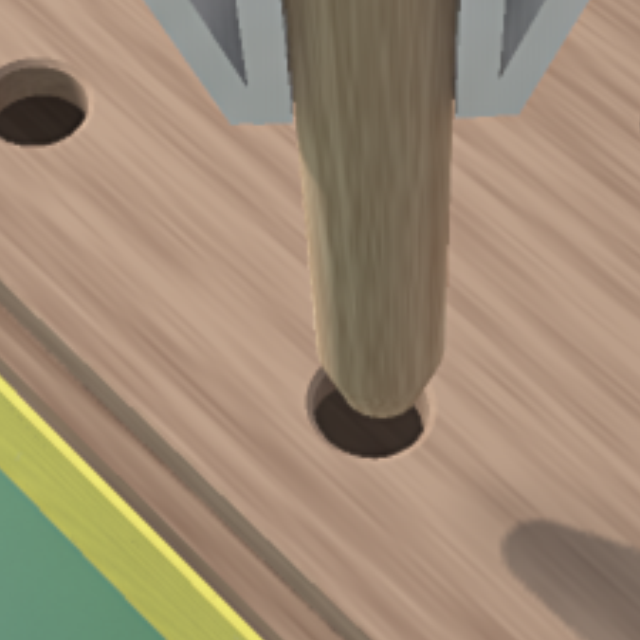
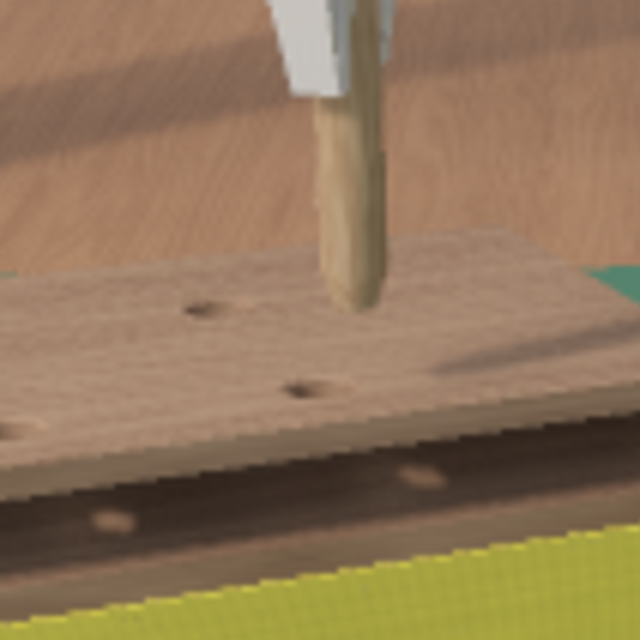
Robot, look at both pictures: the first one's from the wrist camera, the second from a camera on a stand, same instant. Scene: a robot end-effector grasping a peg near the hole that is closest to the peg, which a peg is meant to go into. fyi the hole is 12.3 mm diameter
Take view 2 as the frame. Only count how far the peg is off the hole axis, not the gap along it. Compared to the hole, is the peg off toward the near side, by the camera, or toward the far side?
Toward the near side, 3.0 mm.
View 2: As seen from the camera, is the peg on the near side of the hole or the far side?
near
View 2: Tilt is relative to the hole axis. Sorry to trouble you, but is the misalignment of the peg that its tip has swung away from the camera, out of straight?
Yes
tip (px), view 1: (382, 382)
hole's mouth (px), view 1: (371, 403)
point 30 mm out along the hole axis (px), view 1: (397, 232)
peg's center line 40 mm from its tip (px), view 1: (373, 97)
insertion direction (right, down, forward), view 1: [-0.06, 0.53, 0.84]
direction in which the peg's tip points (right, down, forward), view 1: [0.04, 0.53, 0.84]
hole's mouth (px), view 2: (320, 387)
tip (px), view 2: (356, 304)
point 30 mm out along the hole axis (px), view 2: (321, 219)
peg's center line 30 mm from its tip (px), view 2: (350, 139)
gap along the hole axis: 15.5 mm
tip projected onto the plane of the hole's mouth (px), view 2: (355, 391)
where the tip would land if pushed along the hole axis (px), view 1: (369, 460)
